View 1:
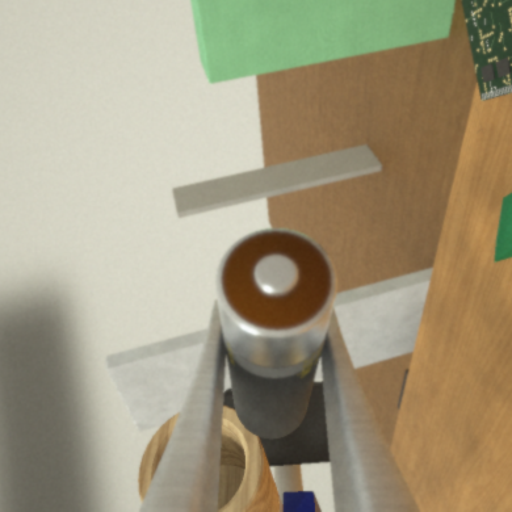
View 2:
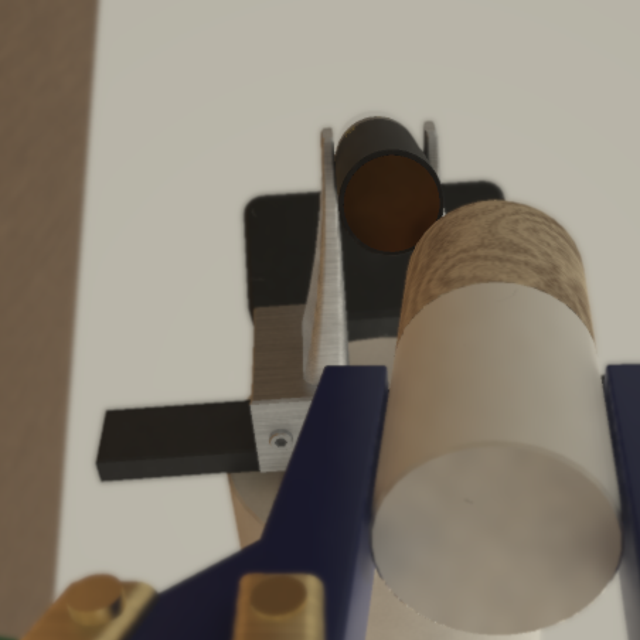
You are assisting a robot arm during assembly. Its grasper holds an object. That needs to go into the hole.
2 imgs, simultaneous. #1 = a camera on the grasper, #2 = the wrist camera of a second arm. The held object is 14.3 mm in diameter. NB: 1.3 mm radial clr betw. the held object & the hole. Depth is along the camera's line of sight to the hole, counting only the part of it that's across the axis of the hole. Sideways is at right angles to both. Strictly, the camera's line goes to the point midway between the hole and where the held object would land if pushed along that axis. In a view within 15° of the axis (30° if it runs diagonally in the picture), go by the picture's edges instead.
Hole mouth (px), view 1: (200, 464)
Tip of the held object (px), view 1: (270, 399)
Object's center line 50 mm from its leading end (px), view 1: (276, 277)
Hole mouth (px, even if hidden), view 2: (495, 282)
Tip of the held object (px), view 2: (391, 204)
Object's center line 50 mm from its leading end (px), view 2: (374, 151)
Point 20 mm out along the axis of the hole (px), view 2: (495, 221)
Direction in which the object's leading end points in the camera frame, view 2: [0.05, 0.38, -0.92]
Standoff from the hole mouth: 3.2 mm
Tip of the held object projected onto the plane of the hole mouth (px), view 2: (389, 214)
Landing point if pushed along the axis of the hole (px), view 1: (273, 407)
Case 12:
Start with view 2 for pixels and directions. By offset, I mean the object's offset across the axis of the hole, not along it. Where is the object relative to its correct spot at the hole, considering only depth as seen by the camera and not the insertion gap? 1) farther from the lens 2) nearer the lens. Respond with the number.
2
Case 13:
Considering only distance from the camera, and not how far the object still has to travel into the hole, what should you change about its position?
Move it farther from the camera
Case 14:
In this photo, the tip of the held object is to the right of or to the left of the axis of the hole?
Left
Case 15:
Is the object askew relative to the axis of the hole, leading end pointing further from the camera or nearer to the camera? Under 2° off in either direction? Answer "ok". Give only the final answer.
Nearer
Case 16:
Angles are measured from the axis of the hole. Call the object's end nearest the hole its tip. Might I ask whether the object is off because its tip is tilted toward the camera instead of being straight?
Yes
